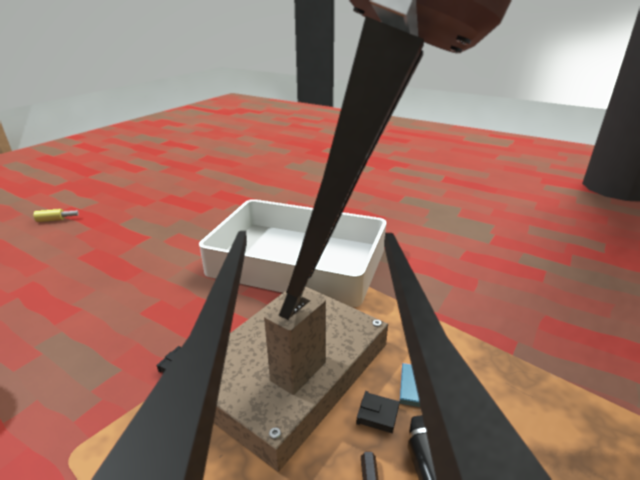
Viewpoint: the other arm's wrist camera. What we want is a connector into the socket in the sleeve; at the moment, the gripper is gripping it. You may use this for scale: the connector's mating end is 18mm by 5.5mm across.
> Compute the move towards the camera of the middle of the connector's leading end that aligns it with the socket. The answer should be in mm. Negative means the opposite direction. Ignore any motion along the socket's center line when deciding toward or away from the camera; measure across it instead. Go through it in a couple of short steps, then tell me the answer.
Bottom at (288, 309), socket at (295, 307)
Gap along the axis ≈ 6.0 mm
Pushed straight in, it lands at (289, 319)
Its miss has a component of 11.2 px nearer to the camera
Scale that way ≈ 1.27 px/mm
Offset = 11.2 / 1.27 = 8.8 mm
=> -8.8
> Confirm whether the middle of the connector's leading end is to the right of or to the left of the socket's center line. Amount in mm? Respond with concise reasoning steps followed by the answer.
Bottom at (288, 309), socket at (295, 307)
Gap along the axis ≈ 6.0 mm
Pushed straight in, it lands at (289, 319)
Its miss has a component of 7.1 px to the left
Scale that way ≈ 1.96 px/mm
Offset = 7.1 / 1.96 = 3.6 mm
=> 3.6 mm left
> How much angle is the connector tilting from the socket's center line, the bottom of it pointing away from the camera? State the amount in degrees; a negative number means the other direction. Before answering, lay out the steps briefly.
Bottom at (288, 309)
10 mm back along its center line: (295, 293)
If it were straight, that would be at (287, 293)
The difference has a component of 1.0 px further from the camera
At about 1.26 px/mm, that's 1.0 / 1.26 = 0.8 mm
Its rear end leans asin(0.8 / 10) = 5° that way, so its bottom points nearer to the camera
=> -5
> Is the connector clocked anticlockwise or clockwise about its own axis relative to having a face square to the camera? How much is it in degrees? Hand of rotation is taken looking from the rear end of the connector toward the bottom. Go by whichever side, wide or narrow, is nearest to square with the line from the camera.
5° clockwise
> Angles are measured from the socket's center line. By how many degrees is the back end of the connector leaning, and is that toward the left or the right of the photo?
21°, toward the right.
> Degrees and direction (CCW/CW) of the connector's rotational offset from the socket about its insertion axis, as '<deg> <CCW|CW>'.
22 CCW
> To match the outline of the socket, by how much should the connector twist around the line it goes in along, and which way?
Clockwise, 22°.
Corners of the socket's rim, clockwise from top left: (279, 314), (302, 296), (311, 300), (288, 319)
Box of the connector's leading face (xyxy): [277, 299, 298, 321]
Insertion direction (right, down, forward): [0.01, 0.86, 0.51]
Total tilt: 22°
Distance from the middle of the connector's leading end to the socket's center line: 9.5 mm
